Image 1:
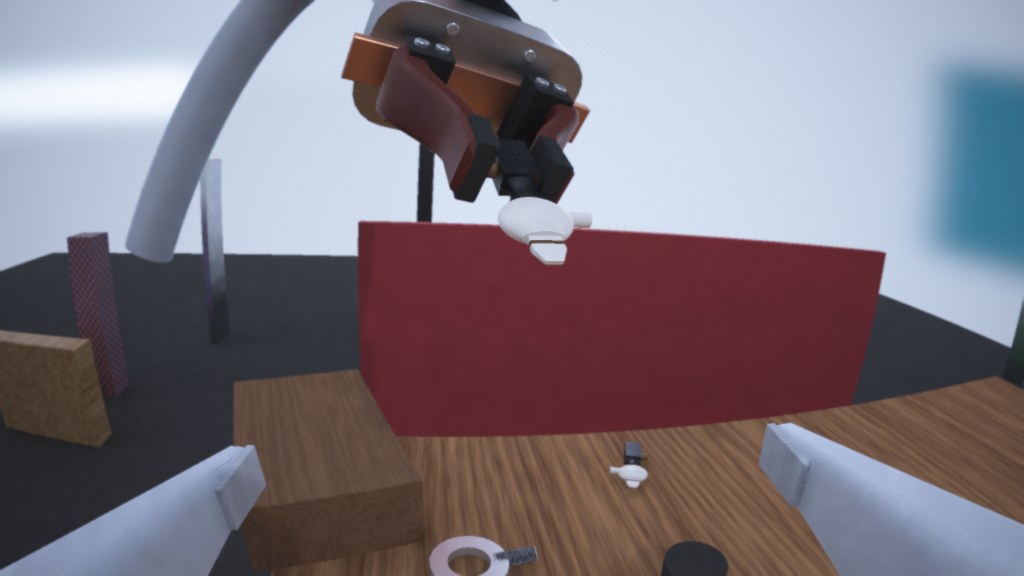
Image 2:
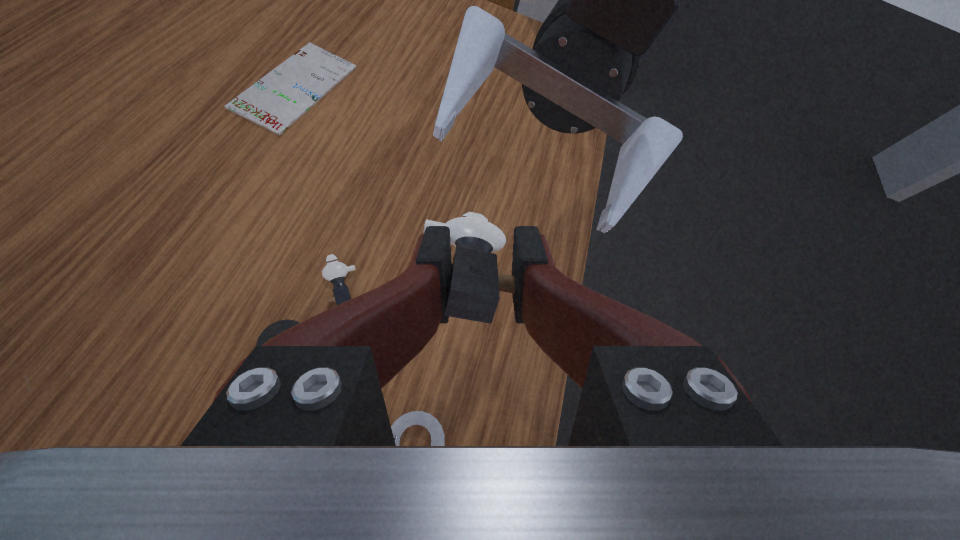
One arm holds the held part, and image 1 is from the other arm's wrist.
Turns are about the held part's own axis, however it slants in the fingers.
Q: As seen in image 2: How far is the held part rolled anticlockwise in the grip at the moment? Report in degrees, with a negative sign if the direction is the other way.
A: -13.0

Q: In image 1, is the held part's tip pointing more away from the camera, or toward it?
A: Toward

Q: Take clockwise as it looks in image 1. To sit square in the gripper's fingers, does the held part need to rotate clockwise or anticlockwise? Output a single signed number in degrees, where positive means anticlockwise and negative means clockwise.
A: -13.0
